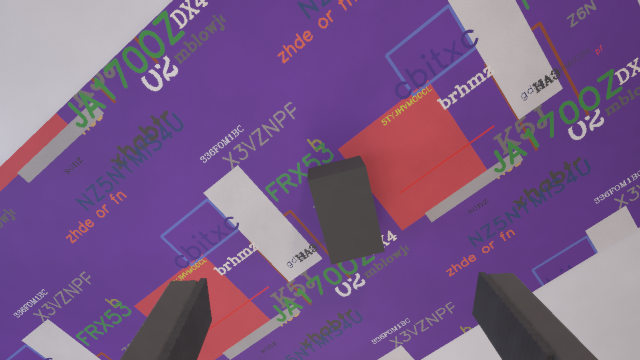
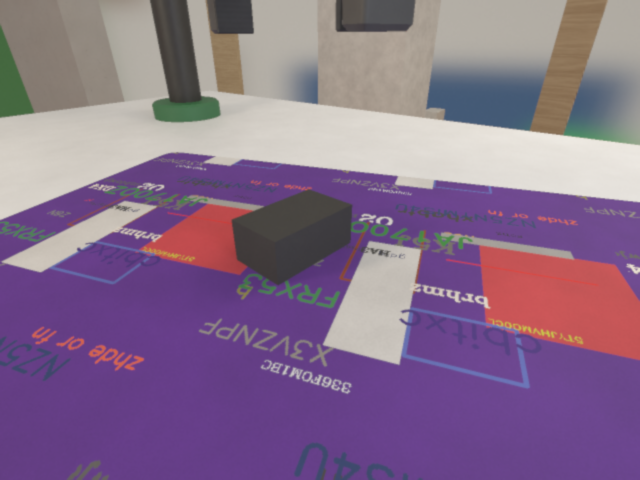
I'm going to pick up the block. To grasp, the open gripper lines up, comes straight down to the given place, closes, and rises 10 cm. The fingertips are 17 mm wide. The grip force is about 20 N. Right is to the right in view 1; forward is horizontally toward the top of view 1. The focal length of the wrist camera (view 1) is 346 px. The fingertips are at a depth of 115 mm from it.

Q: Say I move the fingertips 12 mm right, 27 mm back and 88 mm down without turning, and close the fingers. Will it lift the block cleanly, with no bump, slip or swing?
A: Yes
